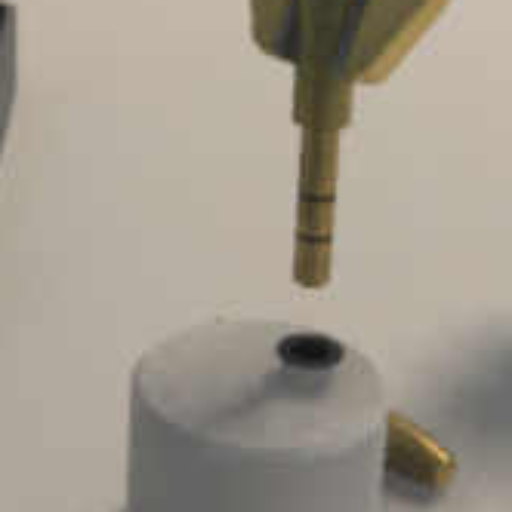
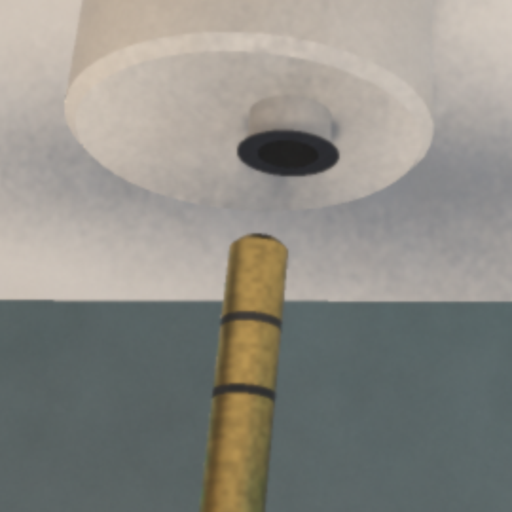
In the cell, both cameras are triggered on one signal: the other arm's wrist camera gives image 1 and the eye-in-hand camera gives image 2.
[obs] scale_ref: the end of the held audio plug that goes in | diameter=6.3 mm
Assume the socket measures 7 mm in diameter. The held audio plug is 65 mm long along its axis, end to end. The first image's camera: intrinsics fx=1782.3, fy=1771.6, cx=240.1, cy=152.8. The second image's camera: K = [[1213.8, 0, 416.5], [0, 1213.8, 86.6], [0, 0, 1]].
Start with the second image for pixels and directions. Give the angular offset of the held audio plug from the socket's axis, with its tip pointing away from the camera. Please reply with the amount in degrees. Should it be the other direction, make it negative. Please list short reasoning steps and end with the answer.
If it were straight, the held audio plug would be seen about 67° from end-on
It's seen about 67° from end-on
Its tail end leans 67 - 67 = 0°
Final answer: 0
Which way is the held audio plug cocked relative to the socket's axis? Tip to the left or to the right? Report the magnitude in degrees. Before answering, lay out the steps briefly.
Tip at (259, 241)
20 mm back along its center line: (240, 427)
If it were straight, that would be at (245, 427)
The difference has a component of 5.2 px to the left
At about 10.09 px/mm, that's 5.2 / 10.09 = 0.5 mm
Its tail end leans asin(0.5 / 20) = 1° that way, so its tip points to the right
Final answer: 1° right
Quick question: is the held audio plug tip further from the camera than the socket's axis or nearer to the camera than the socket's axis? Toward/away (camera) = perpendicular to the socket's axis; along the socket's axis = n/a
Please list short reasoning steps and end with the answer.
The second image: tip at (259, 241), socket at (288, 153)
The first image: tip at (311, 282), socket at (310, 351)
Let g be the gap along the axis, d the offset away from the second image's camera, and s the offset to the right in the second image
s ≈ -2.5 mm
In the second image it looks 9.6 mm out along the axis: 0.89 g + 0.45 d = 9.6
In the first image it looks 11.5 mm out along the axis: 0.86 g - 0.4 d - 0.32 s = 11.5
Solving: g = 11.6 mm, d = -1.7 mm
Final answer: nearer
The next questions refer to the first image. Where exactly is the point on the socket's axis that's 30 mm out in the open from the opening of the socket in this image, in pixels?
(323, 193)
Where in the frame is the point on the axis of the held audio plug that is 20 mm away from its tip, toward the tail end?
(317, 175)
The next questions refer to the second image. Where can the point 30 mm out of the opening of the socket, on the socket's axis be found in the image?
(271, 416)
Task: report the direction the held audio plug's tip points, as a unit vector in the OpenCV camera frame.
[0.03, -0.86, 0.51]
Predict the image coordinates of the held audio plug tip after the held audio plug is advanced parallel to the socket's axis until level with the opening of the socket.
(266, 145)
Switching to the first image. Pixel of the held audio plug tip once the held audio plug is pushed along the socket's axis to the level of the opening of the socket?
(306, 342)
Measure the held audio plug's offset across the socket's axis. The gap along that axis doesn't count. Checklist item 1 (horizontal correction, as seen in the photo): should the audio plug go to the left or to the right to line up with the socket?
Right
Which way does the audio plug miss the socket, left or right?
left
